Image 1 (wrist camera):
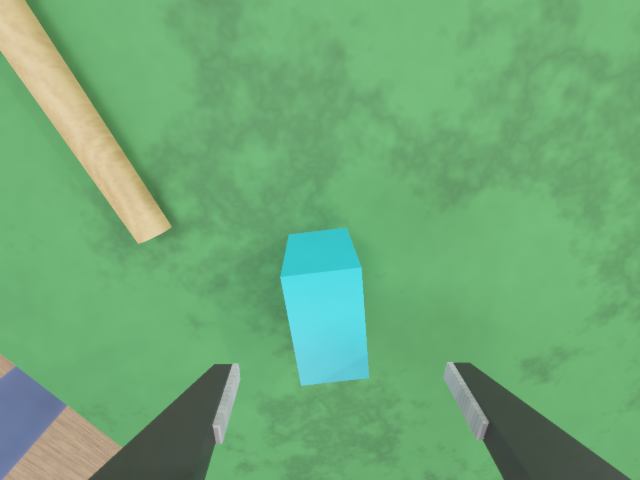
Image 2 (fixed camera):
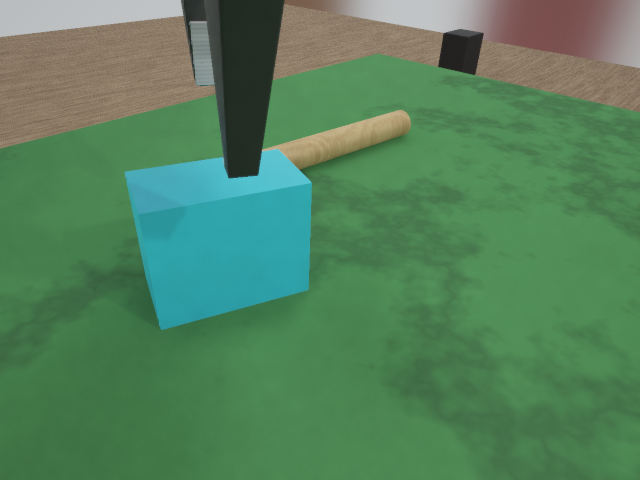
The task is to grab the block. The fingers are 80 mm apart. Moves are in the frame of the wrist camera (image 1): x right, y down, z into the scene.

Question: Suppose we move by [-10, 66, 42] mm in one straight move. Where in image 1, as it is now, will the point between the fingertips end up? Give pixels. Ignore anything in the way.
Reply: [318, 456]

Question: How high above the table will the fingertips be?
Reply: 62 mm

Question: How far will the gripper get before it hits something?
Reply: All the way
